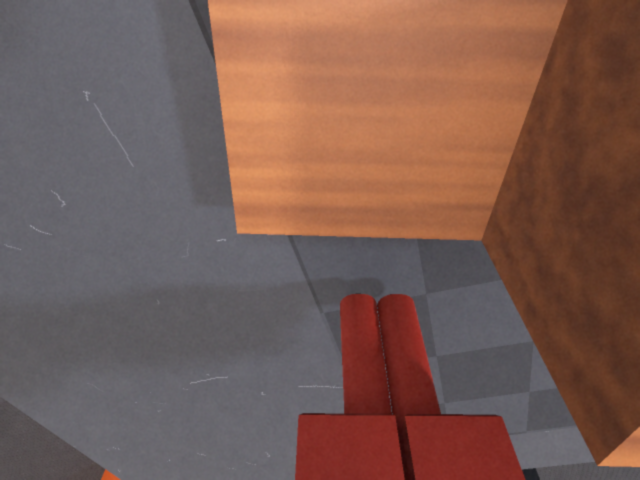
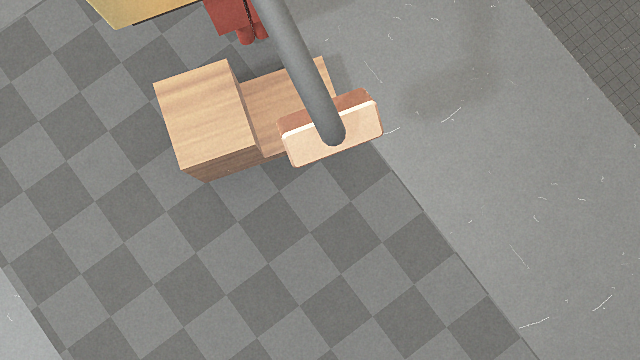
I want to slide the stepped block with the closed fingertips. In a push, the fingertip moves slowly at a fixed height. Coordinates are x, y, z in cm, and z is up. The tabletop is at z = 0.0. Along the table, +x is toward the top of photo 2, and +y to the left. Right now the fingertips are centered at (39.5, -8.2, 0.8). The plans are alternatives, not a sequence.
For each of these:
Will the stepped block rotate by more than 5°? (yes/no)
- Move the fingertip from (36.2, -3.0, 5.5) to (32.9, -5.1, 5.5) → yes
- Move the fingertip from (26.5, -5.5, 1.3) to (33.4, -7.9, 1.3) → no
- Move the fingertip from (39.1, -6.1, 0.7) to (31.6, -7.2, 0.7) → no
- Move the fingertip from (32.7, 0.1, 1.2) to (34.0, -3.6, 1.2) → yes
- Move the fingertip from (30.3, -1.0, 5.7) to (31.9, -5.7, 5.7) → no
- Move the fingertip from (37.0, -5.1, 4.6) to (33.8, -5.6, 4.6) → yes
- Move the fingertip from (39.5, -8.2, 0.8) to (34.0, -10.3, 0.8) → yes
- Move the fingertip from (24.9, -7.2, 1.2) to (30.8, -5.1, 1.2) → yes
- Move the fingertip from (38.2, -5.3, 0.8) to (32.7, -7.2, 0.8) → no
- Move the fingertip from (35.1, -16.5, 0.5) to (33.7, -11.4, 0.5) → no
